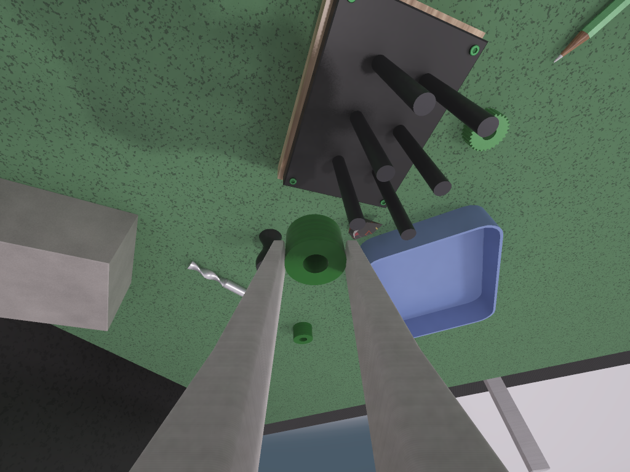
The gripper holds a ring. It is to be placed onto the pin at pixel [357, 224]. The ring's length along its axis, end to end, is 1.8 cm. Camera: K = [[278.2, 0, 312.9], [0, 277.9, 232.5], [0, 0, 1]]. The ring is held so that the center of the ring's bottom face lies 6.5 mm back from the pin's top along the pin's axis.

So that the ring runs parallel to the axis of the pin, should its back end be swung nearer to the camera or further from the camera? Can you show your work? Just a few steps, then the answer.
If it were straight, the ring would be seen about 44° from end-on
It's seen about 38° from end-on
Its back end leans 44 - 38 = 6° nearer to the camera, so its leading end points further from the camera
Answer: Further
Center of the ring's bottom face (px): (313, 236)
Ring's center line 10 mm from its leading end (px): (314, 251)
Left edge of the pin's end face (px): (349, 226)
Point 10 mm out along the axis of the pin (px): (361, 238)
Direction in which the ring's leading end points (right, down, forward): [-0.04, -0.61, 0.79]
